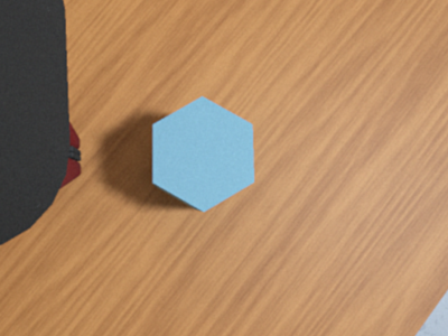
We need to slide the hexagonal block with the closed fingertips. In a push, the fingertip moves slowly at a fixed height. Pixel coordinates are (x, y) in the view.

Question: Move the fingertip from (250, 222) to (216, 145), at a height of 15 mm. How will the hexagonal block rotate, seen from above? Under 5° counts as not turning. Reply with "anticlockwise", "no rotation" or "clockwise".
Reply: anticlockwise
